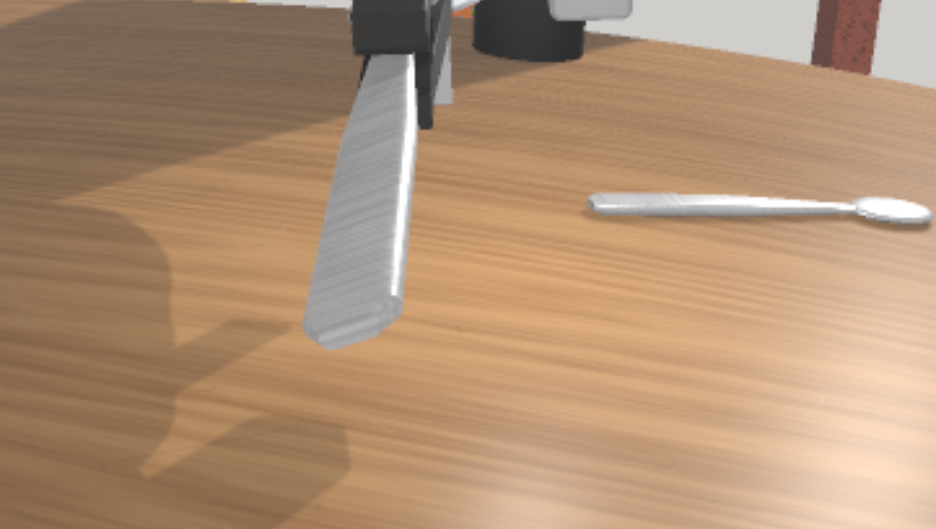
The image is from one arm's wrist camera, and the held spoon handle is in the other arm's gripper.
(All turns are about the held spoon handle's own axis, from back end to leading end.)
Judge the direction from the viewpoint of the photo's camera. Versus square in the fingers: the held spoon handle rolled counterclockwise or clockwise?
counterclockwise
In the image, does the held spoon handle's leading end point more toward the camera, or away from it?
toward
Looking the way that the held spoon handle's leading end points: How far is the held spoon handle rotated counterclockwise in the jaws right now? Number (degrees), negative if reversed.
-20
